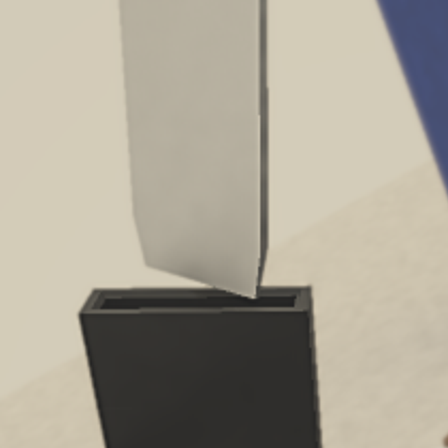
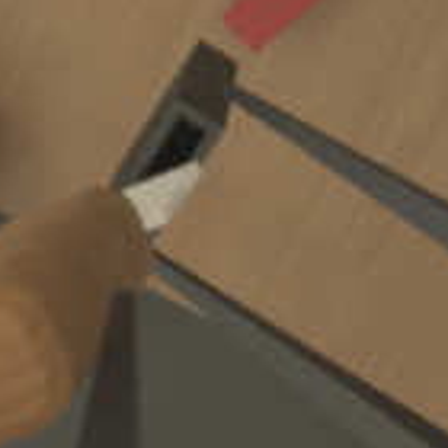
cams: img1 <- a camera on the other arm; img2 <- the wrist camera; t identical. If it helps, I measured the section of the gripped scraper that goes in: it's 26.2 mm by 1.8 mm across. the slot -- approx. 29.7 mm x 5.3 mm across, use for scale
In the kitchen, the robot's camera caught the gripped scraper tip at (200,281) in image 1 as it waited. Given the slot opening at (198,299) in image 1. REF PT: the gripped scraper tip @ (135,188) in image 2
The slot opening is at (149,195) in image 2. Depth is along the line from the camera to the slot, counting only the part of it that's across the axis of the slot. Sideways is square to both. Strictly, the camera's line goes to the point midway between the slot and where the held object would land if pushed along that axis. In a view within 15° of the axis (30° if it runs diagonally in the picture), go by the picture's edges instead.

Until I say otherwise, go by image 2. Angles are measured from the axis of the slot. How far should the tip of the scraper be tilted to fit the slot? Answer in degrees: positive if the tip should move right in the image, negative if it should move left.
-4°
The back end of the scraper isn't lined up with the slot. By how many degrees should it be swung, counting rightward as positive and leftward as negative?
+4°
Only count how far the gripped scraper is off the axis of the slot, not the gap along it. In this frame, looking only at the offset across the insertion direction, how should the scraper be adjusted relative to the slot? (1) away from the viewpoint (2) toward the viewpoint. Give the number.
1
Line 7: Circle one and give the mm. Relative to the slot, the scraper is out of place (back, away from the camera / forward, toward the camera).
Forward, toward the camera, 0.7 mm
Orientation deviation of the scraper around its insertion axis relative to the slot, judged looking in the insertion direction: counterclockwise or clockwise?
clockwise
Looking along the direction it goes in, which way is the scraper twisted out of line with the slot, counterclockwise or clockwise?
It's twisted 35° clockwise out of line.
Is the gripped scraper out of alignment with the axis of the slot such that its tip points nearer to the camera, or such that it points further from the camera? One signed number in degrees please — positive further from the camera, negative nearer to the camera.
5
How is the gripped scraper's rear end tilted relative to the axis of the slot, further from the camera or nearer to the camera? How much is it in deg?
Nearer, 5°
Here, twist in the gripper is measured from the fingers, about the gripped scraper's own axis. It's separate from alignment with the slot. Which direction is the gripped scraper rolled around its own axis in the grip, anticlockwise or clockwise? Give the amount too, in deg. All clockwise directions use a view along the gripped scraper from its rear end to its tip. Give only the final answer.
Anticlockwise, 21°
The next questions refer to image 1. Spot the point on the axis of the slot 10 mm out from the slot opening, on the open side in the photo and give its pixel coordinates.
(190,236)
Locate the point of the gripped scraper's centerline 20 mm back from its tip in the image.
(195,149)
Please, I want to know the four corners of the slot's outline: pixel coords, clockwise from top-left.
(105,293), (296,291), (293,304), (97,307)
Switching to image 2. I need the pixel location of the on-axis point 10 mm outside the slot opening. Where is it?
(144,209)
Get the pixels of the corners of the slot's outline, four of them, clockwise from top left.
(181,117), (206,134), (119,269), (94,254)
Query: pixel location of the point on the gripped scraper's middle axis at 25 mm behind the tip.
(115,209)
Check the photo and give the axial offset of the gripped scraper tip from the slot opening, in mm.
1.7 mm
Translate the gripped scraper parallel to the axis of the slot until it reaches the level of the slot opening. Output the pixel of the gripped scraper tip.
(136,186)
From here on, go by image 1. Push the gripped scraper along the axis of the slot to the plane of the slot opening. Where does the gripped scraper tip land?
(201,292)
